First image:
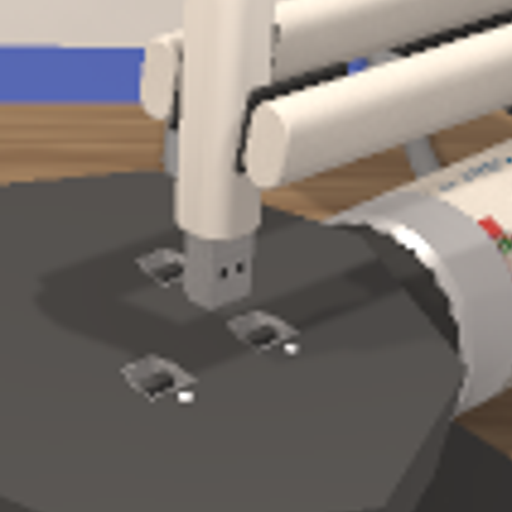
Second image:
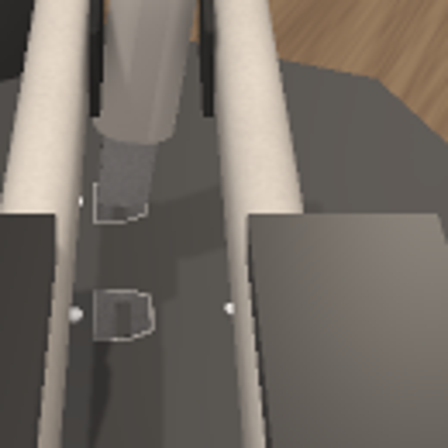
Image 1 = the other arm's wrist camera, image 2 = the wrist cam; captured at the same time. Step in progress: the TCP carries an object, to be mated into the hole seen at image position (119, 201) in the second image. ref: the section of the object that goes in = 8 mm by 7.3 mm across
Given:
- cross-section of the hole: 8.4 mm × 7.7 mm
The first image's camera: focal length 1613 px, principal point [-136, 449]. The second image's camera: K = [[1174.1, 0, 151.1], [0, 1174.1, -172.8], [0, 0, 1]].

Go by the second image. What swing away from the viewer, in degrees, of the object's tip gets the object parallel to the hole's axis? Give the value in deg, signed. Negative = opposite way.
0.5
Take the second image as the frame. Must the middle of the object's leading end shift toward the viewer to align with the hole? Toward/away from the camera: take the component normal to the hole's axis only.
no
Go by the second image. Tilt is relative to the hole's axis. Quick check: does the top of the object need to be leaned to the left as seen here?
Yes.
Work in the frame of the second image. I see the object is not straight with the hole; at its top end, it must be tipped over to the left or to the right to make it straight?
It must be tipped to the left.
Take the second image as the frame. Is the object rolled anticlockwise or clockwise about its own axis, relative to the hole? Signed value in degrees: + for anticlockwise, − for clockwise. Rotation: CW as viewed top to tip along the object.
-2.7
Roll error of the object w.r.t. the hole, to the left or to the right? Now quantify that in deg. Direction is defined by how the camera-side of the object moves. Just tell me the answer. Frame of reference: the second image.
2.7° left
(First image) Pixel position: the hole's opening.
[155, 375]
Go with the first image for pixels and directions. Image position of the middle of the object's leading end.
[213, 294]
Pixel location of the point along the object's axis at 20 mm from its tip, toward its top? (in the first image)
[220, 176]
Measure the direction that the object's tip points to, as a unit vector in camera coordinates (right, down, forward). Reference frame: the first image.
[0.07, 0.83, 0.56]
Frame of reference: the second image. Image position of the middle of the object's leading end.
[122, 188]
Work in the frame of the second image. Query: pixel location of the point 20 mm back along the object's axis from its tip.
[140, 73]
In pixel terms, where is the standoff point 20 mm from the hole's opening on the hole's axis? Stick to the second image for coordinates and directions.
[117, 96]
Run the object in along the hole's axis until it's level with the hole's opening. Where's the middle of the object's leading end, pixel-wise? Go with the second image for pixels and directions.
[122, 249]
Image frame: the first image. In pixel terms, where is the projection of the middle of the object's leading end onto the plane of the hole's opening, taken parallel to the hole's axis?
[202, 353]
